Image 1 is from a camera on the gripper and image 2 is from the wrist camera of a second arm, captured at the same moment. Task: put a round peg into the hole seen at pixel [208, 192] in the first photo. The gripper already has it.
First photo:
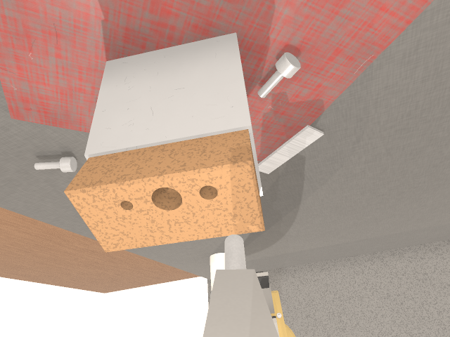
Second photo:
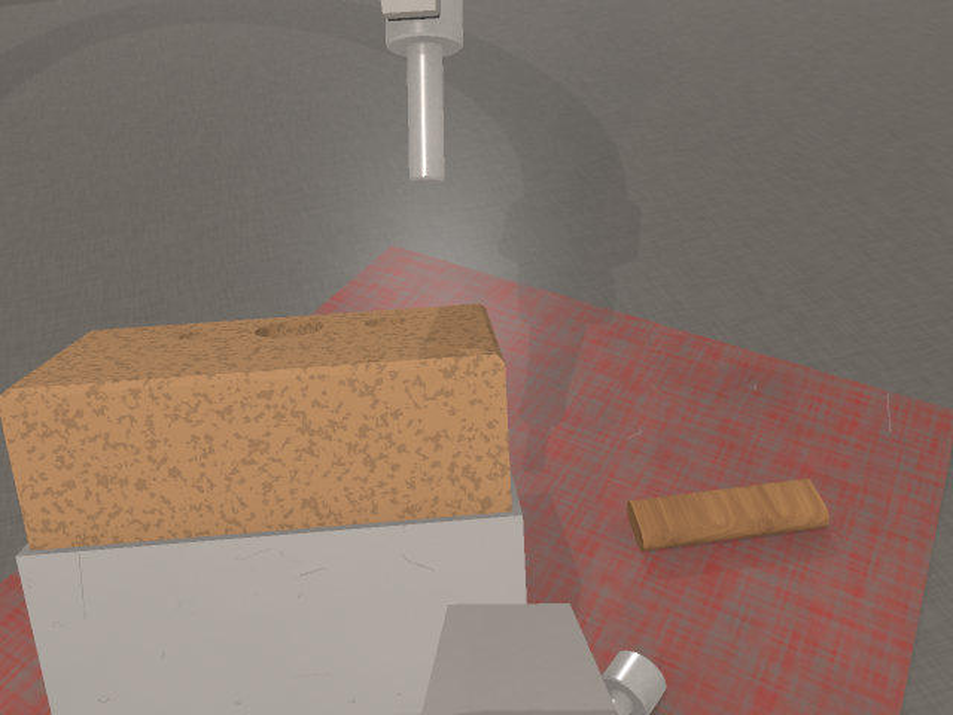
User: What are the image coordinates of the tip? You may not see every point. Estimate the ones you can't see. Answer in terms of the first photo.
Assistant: [234, 241]

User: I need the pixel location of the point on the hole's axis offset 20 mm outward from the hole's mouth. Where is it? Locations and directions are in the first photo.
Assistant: [206, 221]

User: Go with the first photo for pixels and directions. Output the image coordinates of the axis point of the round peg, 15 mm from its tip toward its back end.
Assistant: [235, 266]

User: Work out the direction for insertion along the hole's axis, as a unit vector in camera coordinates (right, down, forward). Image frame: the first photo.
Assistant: [0.01, -0.57, 0.82]

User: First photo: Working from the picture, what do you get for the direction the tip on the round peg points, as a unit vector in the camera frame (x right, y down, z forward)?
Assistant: [0.00, -0.36, 0.93]

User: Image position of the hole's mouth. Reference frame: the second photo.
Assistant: [384, 322]

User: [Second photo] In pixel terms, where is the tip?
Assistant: [426, 181]

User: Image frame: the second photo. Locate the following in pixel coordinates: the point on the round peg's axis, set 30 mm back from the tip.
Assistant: [424, 44]

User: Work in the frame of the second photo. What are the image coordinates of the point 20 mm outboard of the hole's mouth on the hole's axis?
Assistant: [377, 237]

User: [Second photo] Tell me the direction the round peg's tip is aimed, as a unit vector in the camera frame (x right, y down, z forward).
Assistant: [0.01, 1.00, 0.04]

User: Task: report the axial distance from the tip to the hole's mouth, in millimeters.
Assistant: 31.8 mm

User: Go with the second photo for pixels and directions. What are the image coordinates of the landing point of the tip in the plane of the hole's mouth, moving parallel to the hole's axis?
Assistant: [436, 320]

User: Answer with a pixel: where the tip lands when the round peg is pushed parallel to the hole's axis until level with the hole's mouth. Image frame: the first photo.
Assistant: [232, 192]

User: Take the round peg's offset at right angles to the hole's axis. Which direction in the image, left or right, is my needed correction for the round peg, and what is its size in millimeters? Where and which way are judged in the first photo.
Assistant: Left, 12.3 mm

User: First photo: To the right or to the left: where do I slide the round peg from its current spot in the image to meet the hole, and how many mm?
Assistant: To the left, 12.3 mm

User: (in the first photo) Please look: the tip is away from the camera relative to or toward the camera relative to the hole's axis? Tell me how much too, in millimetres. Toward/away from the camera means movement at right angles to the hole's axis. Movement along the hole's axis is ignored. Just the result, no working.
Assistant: toward, 0.8 mm

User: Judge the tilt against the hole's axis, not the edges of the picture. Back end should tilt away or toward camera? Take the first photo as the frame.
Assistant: away

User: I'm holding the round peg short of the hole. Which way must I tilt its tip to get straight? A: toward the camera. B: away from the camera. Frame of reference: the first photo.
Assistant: A

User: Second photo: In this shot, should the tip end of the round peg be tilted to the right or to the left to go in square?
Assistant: It should be tilted to the right.

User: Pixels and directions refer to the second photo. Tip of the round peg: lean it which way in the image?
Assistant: Right
